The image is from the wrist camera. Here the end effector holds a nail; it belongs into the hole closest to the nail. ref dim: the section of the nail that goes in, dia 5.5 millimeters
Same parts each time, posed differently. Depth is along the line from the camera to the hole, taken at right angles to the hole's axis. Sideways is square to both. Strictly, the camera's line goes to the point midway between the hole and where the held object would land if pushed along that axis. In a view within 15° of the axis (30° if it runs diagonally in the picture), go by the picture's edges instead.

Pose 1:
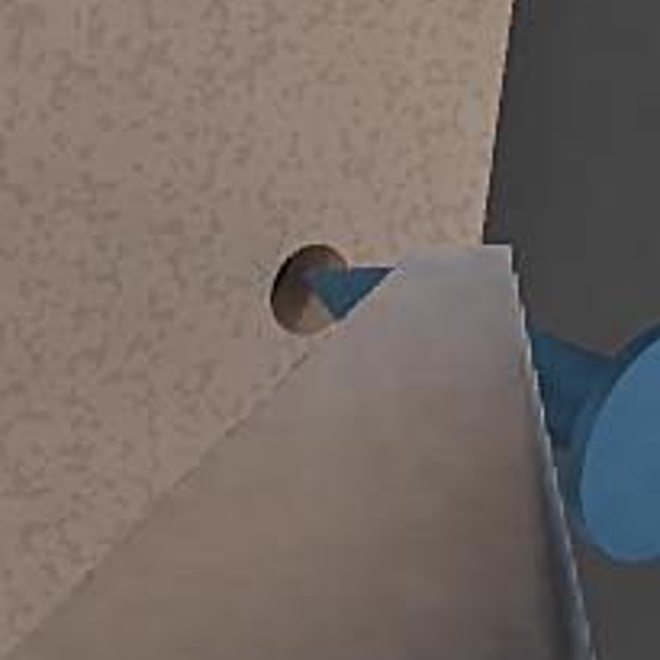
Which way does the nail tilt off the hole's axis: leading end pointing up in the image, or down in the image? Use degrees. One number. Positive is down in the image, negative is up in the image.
0
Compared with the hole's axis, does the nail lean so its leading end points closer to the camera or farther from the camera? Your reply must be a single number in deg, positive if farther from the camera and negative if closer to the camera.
0

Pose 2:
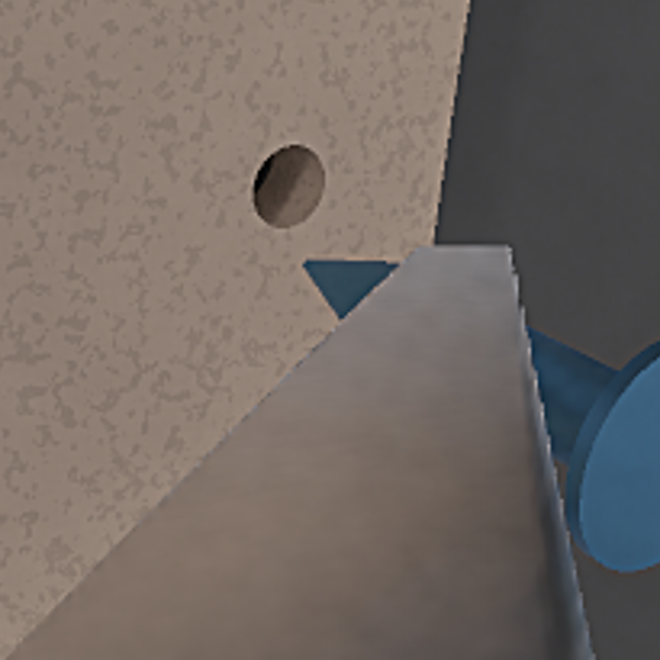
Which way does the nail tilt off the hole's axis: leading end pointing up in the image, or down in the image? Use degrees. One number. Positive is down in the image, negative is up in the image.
0
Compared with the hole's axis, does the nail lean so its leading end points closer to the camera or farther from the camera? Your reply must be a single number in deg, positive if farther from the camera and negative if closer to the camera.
0

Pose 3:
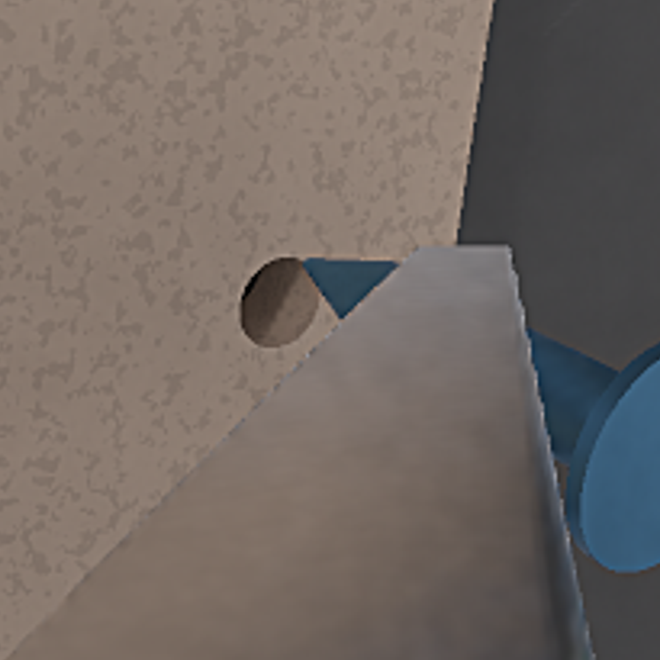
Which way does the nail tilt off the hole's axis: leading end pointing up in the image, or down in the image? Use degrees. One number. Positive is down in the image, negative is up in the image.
0
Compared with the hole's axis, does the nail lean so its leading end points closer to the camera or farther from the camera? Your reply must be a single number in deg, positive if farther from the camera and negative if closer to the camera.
0

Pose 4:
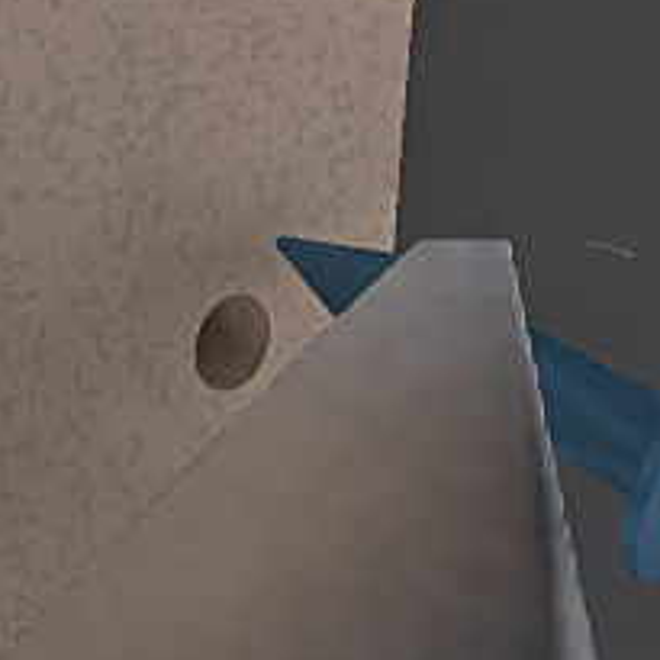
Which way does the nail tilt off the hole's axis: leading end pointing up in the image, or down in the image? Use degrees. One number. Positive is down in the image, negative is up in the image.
-9
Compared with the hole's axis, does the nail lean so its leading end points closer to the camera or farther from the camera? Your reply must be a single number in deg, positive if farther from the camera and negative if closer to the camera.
-4
